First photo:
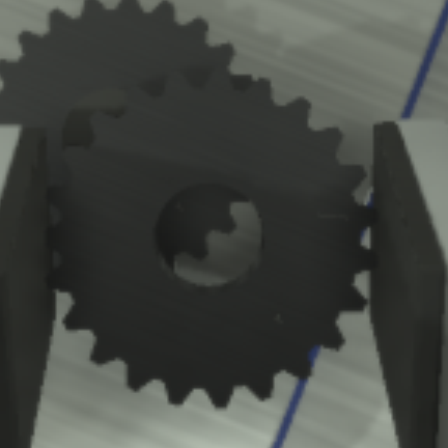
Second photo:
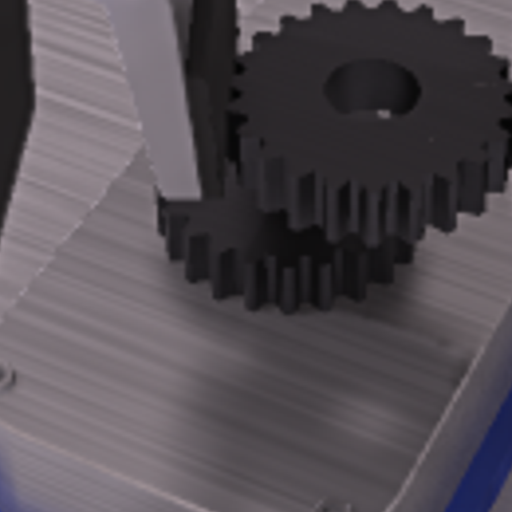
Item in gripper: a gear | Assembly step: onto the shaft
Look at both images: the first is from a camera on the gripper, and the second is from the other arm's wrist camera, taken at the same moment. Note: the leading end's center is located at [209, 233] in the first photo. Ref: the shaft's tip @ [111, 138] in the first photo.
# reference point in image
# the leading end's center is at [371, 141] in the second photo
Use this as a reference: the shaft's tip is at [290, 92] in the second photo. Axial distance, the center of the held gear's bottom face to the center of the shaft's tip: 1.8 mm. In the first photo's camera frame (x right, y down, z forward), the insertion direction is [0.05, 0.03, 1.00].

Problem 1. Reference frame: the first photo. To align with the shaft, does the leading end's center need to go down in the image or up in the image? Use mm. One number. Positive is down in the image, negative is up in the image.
-10.1
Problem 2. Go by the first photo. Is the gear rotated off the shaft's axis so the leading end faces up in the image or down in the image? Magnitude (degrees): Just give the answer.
0°
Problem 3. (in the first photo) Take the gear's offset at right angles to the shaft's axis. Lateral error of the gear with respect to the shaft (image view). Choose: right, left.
Right
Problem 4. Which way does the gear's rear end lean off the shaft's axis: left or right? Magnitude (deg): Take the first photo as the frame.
0°
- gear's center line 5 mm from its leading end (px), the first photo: [209, 236]
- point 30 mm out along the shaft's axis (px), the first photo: [84, 139]
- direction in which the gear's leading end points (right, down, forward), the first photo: [0.04, 0.03, 1.00]
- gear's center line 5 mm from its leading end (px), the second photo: [372, 109]
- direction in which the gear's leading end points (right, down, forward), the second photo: [0.00, 0.84, 0.54]
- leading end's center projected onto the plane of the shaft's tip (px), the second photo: [371, 153]
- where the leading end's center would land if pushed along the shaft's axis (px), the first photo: [209, 231]
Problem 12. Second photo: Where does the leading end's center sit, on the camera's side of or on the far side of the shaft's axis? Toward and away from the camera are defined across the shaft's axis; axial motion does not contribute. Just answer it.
camera's side
